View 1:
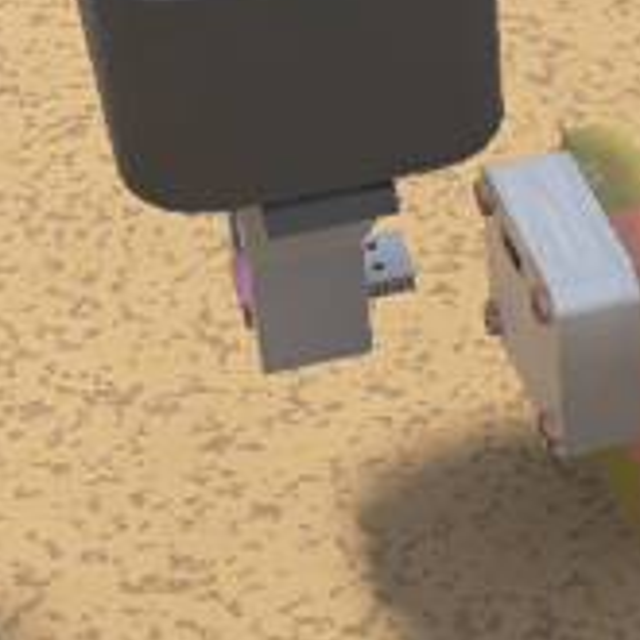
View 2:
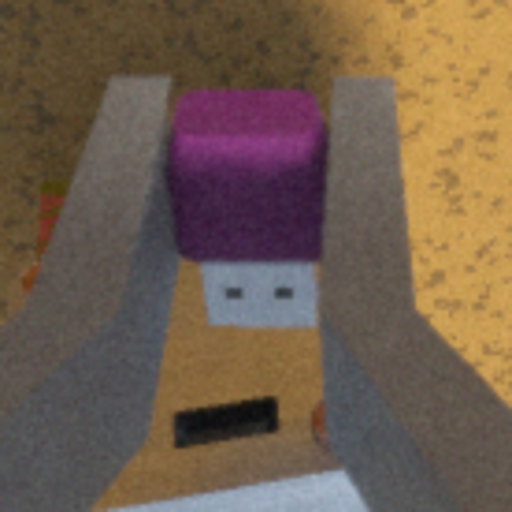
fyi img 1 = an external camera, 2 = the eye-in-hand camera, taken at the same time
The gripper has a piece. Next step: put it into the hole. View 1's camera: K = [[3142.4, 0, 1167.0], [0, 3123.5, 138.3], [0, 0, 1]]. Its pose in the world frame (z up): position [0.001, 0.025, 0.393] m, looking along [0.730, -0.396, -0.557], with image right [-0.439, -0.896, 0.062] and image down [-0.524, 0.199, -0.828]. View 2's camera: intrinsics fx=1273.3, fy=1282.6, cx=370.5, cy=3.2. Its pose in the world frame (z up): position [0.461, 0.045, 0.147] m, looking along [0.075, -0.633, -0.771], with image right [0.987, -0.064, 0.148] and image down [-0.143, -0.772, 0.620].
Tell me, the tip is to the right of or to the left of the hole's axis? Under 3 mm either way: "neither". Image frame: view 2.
right
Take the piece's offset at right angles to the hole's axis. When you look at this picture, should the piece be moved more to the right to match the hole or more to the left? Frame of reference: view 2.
left
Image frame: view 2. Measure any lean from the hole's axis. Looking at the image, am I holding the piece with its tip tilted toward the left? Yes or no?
Yes
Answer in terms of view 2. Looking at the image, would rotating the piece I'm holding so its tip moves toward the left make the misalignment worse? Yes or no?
Yes
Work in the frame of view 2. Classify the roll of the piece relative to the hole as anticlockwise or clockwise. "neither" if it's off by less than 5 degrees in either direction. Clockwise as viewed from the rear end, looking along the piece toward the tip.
clockwise
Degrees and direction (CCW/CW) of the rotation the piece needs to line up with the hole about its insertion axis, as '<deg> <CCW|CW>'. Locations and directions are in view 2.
9 CCW
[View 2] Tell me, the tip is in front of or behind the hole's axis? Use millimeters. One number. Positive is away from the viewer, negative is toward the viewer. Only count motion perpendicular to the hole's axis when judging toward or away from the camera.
1.1
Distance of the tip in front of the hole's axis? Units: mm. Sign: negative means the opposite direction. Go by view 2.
-1.1
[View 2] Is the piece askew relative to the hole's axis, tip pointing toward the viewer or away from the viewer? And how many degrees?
1 degree toward
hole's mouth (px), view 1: [511, 250]
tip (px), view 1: [408, 258]
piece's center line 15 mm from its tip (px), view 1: [322, 276]
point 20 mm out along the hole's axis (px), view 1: [399, 275]
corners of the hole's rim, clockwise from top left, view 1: [500, 220], [520, 258], [522, 281], [502, 242]
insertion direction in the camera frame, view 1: [0.90, -0.20, 0.40]
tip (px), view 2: [264, 311]
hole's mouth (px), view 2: [226, 421]
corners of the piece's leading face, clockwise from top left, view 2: [212, 294], [319, 295], [316, 327], [208, 327]
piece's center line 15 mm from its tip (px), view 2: [255, 217]
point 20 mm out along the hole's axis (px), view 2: [201, 316]
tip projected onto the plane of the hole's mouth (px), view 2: [280, 399]
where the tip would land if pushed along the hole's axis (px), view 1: [501, 238]
